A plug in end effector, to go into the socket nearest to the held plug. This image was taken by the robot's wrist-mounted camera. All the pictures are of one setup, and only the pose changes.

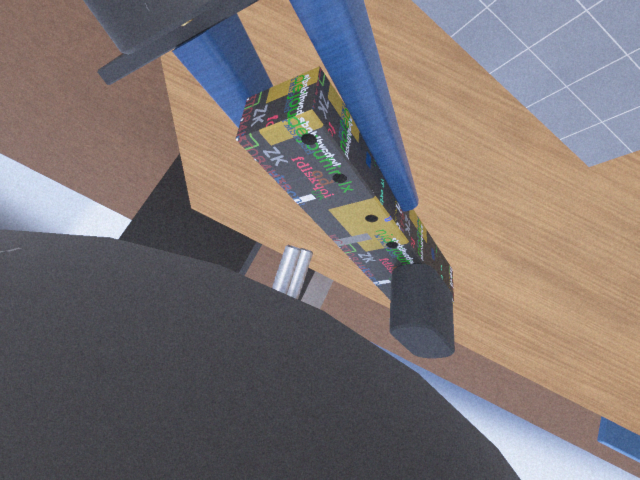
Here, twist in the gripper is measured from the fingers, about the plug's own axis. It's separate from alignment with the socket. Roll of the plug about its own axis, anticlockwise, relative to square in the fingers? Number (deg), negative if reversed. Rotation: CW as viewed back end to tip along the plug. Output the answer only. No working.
4
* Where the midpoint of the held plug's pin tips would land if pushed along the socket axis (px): (313, 168)
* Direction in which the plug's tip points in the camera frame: [0.31, -0.95, 0.01]

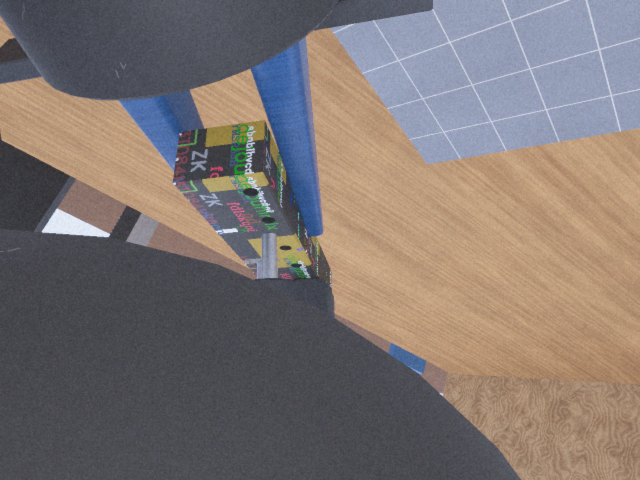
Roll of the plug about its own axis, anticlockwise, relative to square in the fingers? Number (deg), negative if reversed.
-15
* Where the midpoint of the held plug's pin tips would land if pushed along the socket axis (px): (267, 205)
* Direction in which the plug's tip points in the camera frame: [-0.06, -0.89, 0.46]

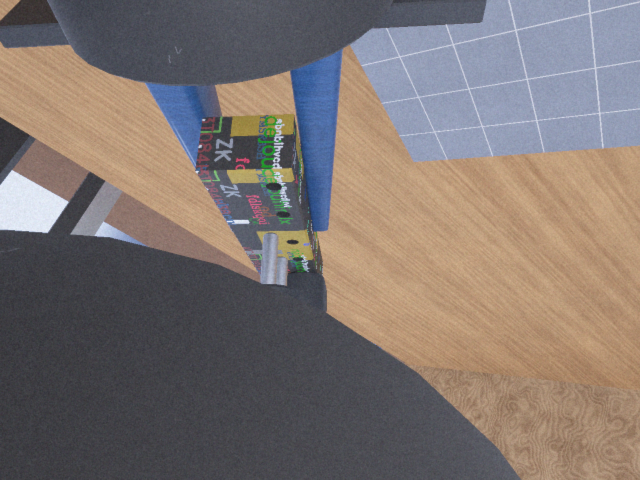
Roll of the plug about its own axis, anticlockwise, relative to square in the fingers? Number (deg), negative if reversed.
0
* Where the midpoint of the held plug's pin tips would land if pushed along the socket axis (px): (279, 201)
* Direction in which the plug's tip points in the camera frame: [0.02, -0.92, 0.39]

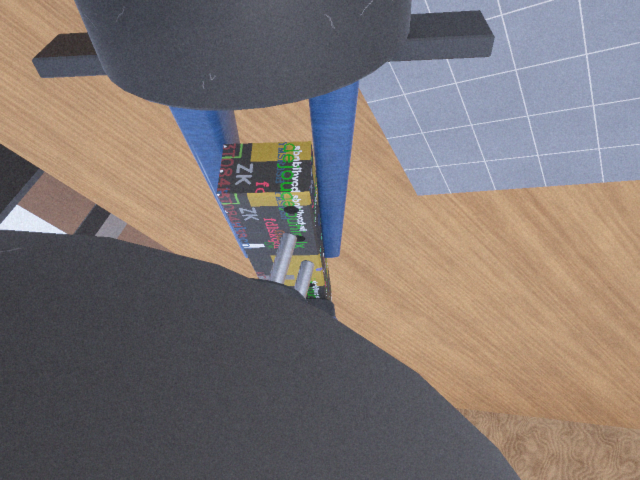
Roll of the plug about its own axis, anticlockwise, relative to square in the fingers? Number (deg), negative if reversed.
11
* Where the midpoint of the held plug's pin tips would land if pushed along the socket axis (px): (301, 216)
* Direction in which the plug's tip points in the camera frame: [0.24, -0.89, 0.39]

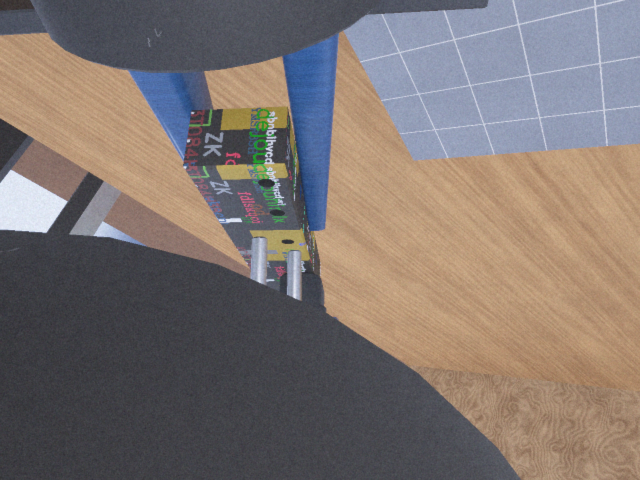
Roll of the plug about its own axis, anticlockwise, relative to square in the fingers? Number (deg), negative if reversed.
23
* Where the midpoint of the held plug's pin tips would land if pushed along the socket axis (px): (280, 203)
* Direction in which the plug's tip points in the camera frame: [0.00, -0.97, 0.24]
